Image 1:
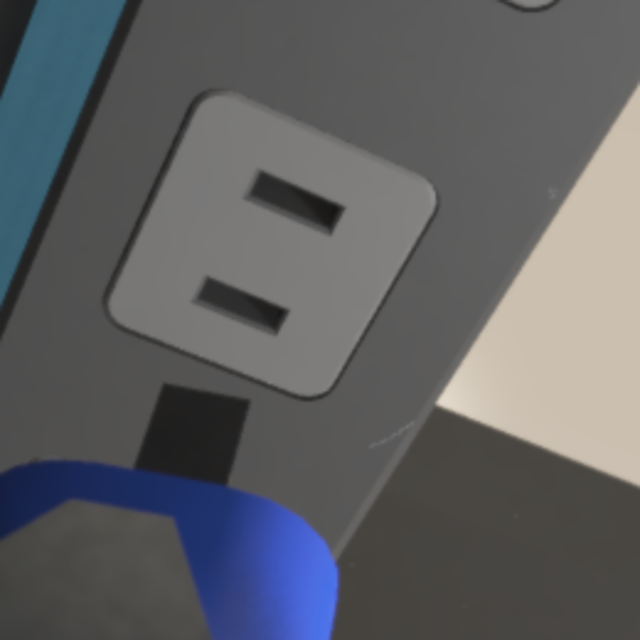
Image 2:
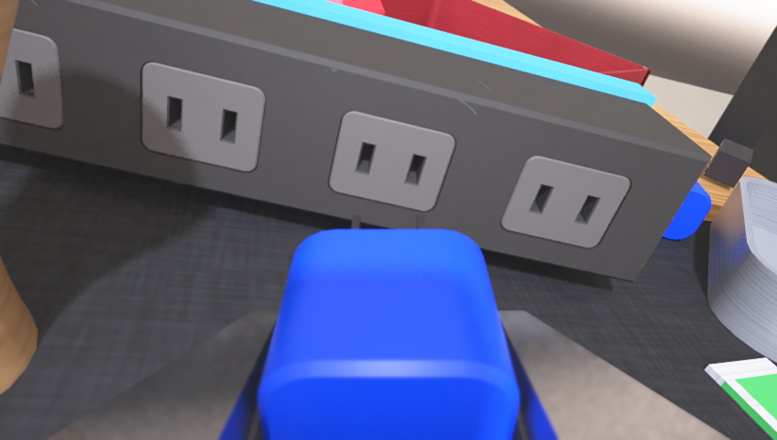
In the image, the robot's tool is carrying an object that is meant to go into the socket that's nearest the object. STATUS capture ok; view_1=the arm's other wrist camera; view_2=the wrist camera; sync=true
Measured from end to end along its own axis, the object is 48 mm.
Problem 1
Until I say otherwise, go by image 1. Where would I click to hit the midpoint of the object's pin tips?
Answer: [197, 458]
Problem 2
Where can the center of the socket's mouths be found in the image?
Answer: [266, 255]
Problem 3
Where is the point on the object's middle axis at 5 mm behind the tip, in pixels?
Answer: [183, 505]
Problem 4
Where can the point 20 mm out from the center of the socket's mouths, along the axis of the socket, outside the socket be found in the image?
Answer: [227, 397]
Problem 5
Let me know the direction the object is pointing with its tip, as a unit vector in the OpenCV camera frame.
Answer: [-0.01, -0.59, 0.81]
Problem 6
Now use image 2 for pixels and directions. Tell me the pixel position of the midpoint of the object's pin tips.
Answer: [388, 227]
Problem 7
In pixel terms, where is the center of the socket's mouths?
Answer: [390, 164]
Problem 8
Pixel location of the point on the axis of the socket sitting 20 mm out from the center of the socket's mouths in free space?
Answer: [389, 204]
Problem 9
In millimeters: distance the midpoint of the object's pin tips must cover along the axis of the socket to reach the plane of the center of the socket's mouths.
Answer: 28 mm
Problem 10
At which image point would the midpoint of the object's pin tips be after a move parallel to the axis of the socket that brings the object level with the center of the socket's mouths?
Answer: [389, 167]
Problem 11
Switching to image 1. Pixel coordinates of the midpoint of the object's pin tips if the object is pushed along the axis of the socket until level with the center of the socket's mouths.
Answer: [256, 251]
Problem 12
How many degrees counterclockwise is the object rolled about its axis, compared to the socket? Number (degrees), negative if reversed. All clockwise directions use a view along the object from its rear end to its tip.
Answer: 14.0
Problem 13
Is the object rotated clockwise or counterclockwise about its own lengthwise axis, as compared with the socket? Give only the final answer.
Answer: Counterclockwise
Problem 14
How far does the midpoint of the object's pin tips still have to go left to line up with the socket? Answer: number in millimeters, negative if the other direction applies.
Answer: -1
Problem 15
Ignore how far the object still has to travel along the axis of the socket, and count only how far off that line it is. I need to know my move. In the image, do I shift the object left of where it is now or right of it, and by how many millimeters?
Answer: Right of it, 1 mm
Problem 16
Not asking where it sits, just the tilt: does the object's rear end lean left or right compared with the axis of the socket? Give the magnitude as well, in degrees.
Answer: 0.6° left
